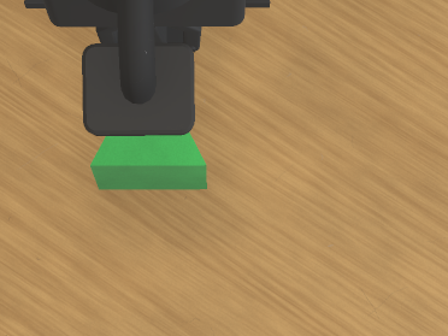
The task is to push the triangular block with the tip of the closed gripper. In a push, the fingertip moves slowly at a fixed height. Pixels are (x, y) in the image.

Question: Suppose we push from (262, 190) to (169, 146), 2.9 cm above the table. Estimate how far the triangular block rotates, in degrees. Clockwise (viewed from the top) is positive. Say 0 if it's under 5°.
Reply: 26
